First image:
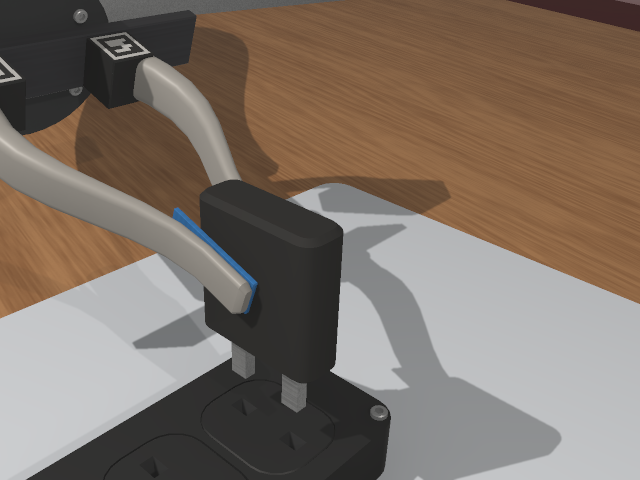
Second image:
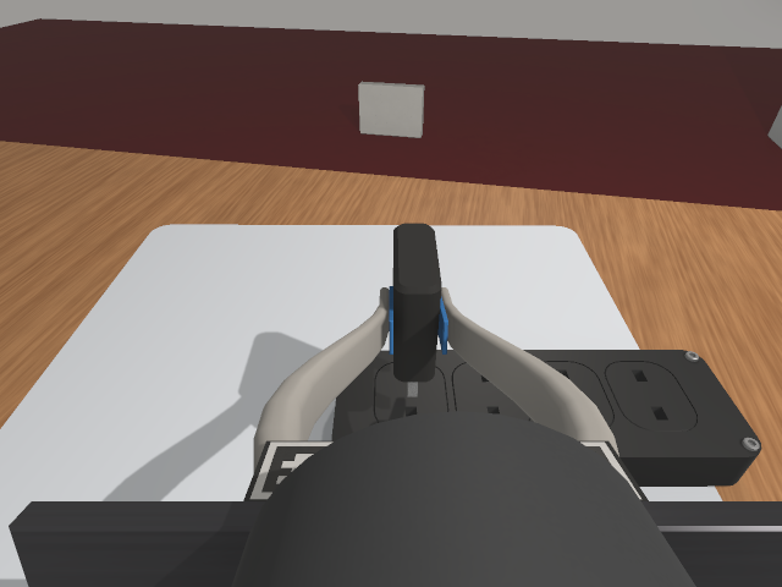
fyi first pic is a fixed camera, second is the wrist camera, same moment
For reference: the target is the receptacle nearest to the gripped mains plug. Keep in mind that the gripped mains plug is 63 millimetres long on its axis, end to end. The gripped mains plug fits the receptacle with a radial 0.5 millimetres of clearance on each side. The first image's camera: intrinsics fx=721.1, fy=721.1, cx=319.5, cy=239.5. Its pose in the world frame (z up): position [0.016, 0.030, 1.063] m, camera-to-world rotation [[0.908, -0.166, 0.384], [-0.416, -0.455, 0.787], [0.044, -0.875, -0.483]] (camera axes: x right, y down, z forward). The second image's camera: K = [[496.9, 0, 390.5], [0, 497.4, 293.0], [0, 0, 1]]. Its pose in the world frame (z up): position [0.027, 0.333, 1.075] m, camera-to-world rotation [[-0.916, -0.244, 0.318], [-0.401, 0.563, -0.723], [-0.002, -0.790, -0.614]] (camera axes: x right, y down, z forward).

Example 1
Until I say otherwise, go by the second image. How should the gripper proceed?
It's lined up and straight, so slide it straight in.
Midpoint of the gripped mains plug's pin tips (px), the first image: [267, 388]
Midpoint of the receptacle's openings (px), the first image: [267, 423]
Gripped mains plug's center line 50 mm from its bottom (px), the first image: [268, 248]
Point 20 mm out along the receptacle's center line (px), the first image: [268, 374]
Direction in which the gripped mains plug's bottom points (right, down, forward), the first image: [-0.04, 0.88, 0.48]
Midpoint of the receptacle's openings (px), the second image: [410, 394]
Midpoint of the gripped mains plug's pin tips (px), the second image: [411, 372]
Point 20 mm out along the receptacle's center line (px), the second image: [411, 363]
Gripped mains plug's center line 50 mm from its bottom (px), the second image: [414, 280]
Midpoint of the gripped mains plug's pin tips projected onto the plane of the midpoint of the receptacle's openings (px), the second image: [410, 394]
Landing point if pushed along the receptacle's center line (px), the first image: [267, 423]
